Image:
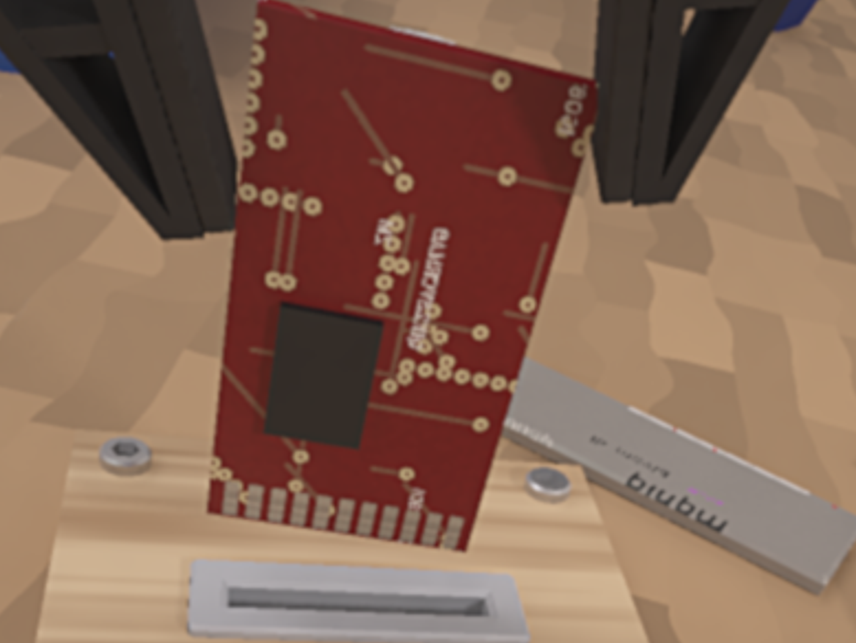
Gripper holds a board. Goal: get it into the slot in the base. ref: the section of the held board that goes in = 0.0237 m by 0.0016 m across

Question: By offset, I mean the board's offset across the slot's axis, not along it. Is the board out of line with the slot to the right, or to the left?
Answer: left
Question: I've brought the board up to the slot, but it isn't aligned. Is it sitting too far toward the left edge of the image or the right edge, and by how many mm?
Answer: The left edge, 3 mm
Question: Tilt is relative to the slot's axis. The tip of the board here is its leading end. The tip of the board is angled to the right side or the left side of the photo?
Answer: It is angled to the left side.
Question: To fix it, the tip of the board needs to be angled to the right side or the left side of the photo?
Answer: It needs to be angled to the right side.
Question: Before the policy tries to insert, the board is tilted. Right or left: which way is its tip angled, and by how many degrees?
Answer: Left, 3 degrees
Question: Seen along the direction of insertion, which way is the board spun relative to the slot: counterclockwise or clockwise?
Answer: It's spun clockwise.
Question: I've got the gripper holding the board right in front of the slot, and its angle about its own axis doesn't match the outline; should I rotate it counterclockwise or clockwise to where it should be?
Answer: Rotate it 5° counterclockwise.
